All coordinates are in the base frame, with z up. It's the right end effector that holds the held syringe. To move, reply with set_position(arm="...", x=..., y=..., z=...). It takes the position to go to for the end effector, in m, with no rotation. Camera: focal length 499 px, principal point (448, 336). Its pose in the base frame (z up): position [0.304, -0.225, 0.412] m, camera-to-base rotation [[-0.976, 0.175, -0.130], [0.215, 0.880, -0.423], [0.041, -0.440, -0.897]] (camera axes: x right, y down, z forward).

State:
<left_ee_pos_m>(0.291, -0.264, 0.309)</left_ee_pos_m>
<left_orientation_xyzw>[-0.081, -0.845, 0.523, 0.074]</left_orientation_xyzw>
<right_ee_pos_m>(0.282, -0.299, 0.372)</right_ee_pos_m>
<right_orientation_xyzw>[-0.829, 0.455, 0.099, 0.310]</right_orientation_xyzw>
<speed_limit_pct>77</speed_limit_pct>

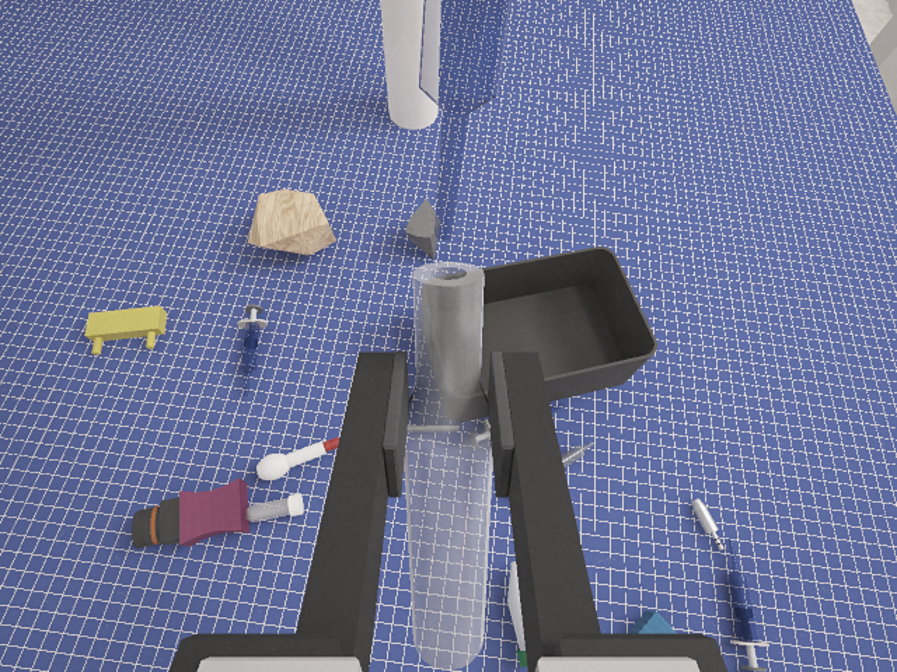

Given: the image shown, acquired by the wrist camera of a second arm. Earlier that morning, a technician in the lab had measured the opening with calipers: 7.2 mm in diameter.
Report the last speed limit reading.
77%
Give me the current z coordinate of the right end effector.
0.372
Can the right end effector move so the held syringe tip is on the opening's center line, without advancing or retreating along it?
set_position(arm="right", x=0.281, y=-0.300, z=0.371)
